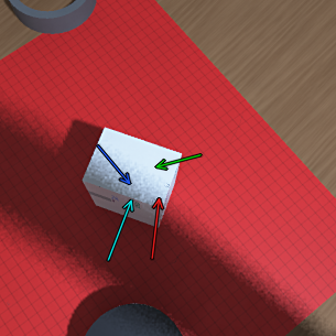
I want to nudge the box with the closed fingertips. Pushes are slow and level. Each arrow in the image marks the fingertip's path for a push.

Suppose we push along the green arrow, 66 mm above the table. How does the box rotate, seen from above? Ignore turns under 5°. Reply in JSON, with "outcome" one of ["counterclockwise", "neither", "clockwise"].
{"outcome": "neither"}
